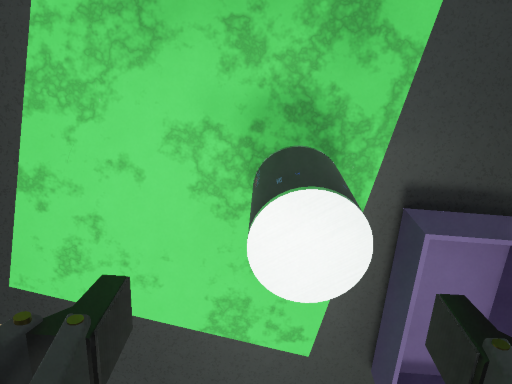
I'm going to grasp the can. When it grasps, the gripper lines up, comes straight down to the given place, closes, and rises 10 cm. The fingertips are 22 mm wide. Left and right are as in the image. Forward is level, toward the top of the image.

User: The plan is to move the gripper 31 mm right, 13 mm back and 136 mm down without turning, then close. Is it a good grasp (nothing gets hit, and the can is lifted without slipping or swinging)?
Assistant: Yes.

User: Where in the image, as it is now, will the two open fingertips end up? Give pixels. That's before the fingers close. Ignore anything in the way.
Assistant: (241, 203) and (400, 211)

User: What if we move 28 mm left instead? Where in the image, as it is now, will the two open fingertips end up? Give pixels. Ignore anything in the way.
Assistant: (55, 301) and (351, 318)

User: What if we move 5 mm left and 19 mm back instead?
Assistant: (124, 346) and (410, 363)

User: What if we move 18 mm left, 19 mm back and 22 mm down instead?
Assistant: (110, 310) and (361, 324)
